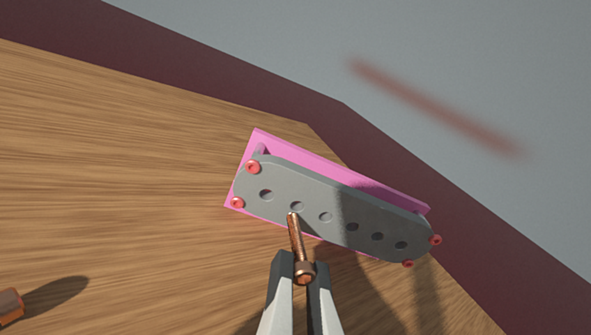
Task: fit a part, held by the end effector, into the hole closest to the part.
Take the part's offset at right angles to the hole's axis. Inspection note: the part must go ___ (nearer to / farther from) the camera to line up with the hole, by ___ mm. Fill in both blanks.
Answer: Nearer to, 4.8 mm
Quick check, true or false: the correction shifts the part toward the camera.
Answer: True
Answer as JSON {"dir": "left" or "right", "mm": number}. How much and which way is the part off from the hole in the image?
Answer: {"dir": "left", "mm": 2.5}
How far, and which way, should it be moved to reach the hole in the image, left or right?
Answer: 2.5 mm right
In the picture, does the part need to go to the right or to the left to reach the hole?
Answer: It needs to go to the right.
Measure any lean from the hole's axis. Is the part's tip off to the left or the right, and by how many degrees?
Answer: The left, 9°
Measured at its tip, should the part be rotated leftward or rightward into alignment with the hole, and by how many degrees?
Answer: Rightward, 9°
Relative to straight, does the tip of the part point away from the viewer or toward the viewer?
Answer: away
